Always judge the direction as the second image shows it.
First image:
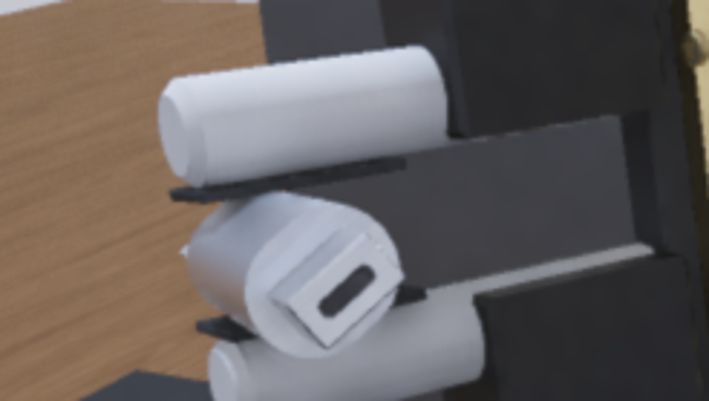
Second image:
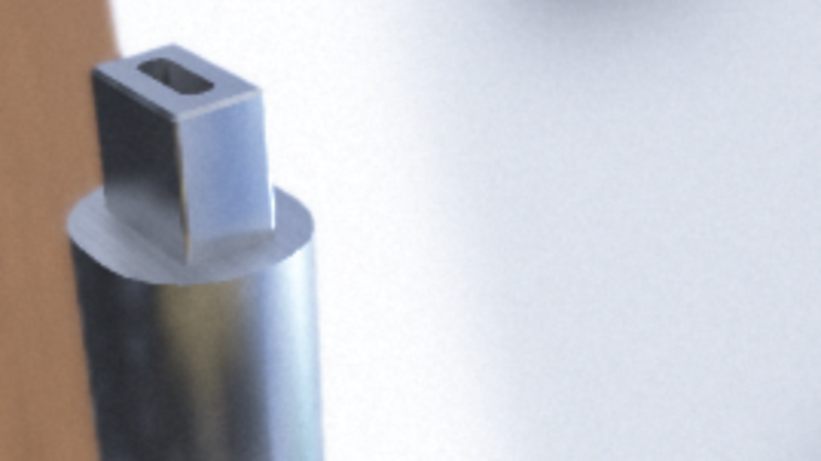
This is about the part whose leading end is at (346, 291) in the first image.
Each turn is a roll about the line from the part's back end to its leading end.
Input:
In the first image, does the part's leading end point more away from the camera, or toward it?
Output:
toward
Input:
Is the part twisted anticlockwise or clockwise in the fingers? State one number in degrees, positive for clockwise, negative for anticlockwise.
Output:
-31
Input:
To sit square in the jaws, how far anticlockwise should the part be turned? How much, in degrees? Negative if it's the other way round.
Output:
-31
